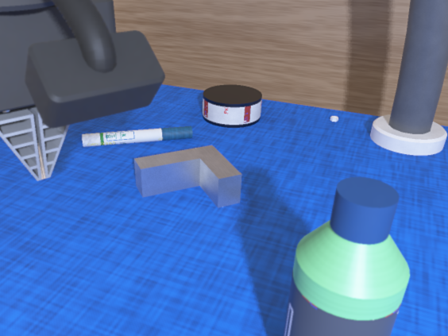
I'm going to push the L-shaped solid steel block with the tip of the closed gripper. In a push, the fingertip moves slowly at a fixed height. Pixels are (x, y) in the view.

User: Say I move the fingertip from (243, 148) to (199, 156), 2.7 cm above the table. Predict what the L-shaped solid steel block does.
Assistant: It slides, and turns counterclockwise by about 20° (seen from above).
